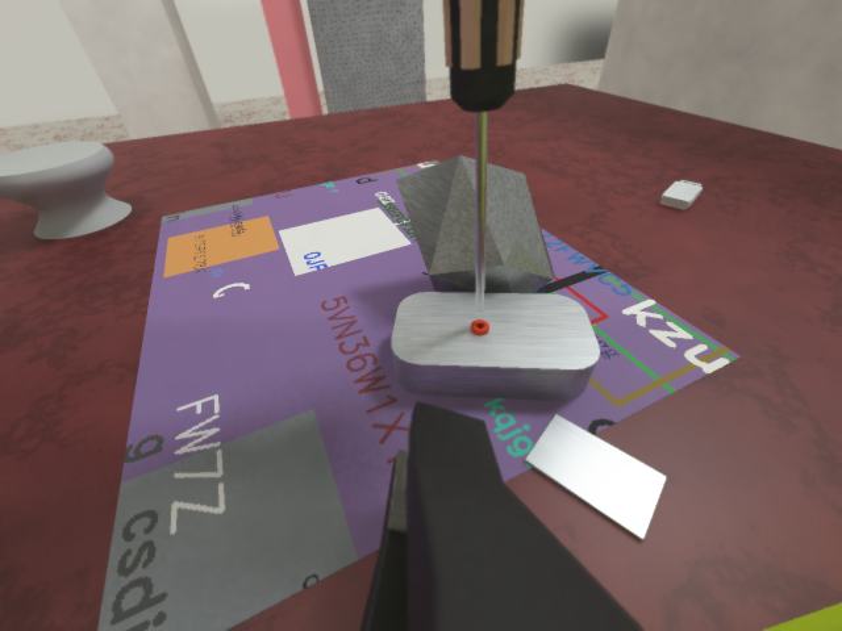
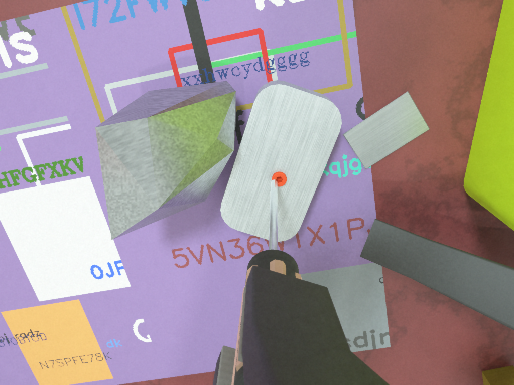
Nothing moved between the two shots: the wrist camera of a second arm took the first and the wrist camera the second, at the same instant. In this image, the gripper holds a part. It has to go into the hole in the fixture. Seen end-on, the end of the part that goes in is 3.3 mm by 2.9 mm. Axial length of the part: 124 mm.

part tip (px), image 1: (479, 311)
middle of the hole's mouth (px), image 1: (480, 325)
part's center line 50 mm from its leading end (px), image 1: (481, 188)
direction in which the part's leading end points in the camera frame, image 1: [0.09, 0.74, 0.66]
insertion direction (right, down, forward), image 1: [0.04, 0.74, 0.67]
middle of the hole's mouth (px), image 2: (279, 180)
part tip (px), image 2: (274, 182)
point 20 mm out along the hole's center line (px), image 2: (280, 194)
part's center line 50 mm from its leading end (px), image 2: (273, 232)
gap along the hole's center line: 5.0 mm
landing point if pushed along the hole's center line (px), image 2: (273, 178)
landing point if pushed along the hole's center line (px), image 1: (479, 320)

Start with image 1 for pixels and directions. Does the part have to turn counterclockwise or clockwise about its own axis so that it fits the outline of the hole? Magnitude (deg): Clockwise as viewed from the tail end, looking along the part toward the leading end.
Hard to tell from this view: probably between 6.0° clockwise and 32.0° counterclockwise. I'd look again from closer, or from another side.

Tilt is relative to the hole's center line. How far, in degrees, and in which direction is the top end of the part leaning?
3.0° to the left

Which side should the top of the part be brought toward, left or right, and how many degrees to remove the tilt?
Right, 3.0°

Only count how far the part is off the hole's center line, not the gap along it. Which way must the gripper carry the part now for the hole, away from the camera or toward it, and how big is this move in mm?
Toward the camera, 2.8 mm.

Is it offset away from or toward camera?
Away

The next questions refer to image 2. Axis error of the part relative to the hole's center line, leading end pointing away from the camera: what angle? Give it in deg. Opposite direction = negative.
-2.8

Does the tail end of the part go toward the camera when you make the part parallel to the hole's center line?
yes
